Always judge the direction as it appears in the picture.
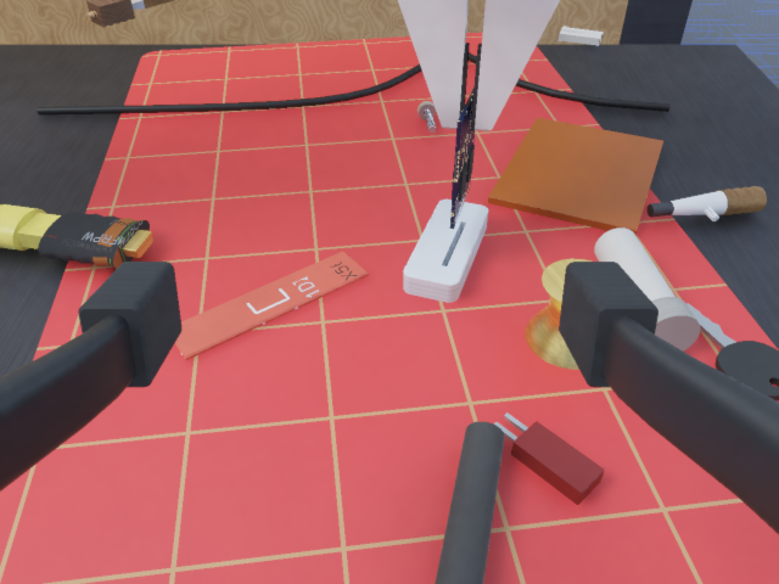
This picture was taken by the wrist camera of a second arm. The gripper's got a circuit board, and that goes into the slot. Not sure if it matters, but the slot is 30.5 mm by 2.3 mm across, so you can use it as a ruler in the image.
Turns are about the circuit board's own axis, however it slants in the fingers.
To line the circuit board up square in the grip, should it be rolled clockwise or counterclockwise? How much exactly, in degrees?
8 degrees counterclockwise

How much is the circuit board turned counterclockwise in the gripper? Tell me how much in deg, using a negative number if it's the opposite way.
-8
